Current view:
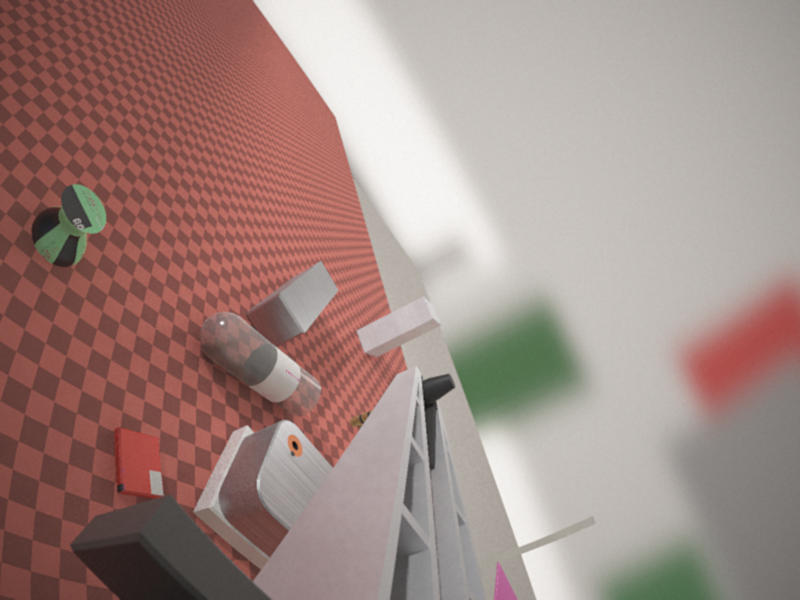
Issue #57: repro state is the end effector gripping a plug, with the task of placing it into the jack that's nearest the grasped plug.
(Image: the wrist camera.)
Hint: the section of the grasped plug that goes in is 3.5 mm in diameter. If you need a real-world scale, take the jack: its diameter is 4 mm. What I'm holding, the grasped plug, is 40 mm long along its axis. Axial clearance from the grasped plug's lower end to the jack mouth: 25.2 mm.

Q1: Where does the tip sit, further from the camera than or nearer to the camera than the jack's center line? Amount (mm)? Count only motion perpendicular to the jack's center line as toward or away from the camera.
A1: Further, 1.9 mm
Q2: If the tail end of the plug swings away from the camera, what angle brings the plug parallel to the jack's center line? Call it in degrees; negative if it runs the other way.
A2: 0
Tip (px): (351, 423)
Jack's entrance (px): (295, 445)
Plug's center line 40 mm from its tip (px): (451, 381)
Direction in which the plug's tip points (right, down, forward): [-0.88, 0.44, 0.20]
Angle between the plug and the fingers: 90 degrees
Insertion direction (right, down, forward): [-0.87, 0.45, 0.19]
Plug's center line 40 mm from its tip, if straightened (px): (450, 379)
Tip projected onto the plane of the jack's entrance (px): (297, 445)
